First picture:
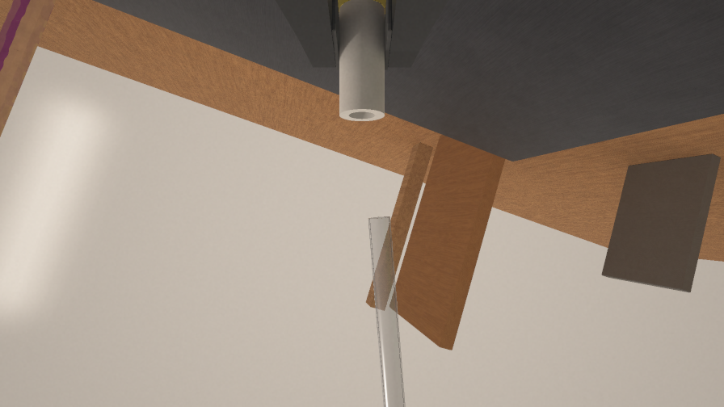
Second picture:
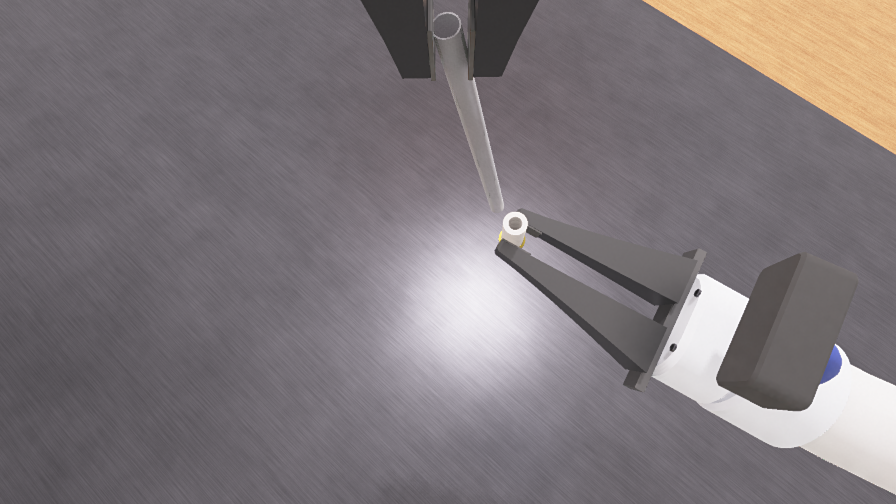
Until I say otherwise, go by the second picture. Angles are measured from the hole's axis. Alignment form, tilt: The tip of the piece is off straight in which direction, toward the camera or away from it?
The tip is off straight by 3° away from the camera.
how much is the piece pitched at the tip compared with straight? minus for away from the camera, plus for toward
-3°
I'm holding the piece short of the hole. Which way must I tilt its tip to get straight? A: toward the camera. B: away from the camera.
A
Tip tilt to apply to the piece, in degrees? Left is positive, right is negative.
+6°
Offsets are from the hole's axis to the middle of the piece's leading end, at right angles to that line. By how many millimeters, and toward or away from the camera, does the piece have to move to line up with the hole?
1.9 mm away from the camera.
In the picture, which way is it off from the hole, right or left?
left
